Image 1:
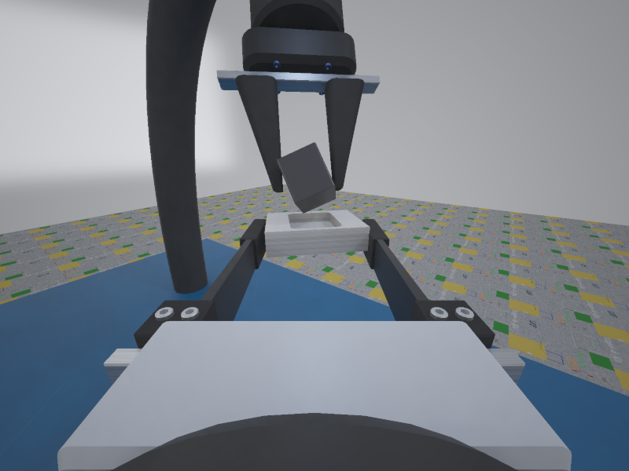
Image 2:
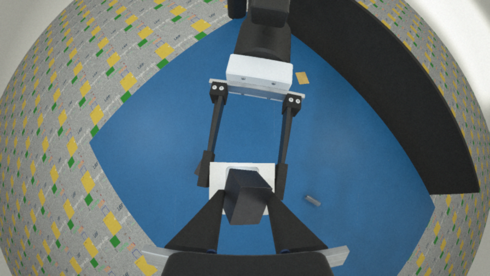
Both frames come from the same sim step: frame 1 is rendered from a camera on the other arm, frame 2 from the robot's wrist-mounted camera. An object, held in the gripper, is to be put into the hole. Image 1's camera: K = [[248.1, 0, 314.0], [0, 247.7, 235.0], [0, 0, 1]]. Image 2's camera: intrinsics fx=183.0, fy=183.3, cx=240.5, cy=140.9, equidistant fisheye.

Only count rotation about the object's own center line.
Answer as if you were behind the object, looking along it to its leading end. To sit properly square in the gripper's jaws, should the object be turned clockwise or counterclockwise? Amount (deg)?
Counterclockwise, 14°
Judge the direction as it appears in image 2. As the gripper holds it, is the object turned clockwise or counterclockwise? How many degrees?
Clockwise, 14°
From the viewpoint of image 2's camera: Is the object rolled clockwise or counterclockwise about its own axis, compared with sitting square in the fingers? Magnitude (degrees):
Clockwise, 14°
